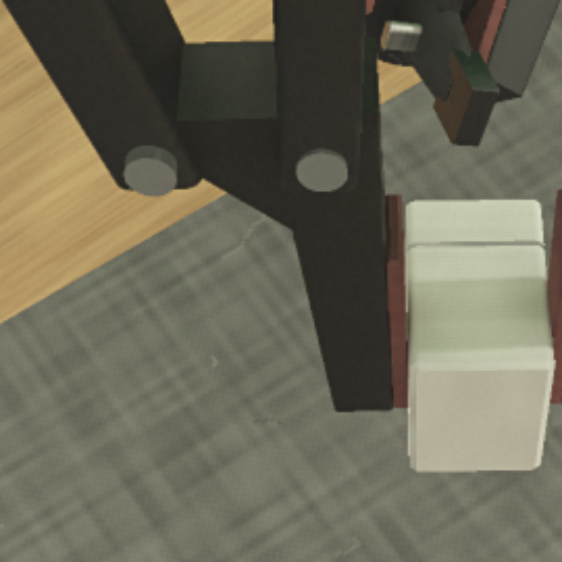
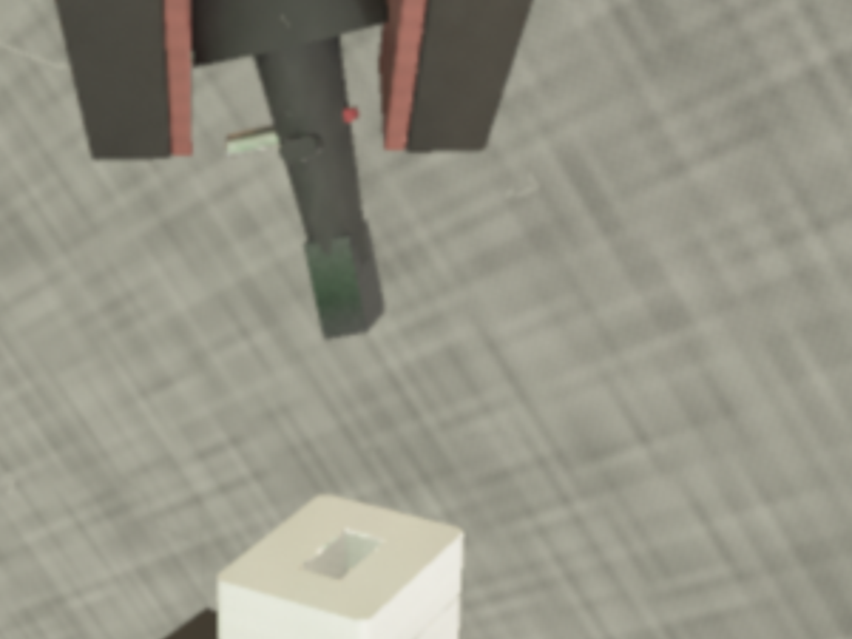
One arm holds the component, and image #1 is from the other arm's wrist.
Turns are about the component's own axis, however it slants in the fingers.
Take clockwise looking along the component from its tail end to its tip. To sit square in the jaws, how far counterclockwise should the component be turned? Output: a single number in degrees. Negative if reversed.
+16
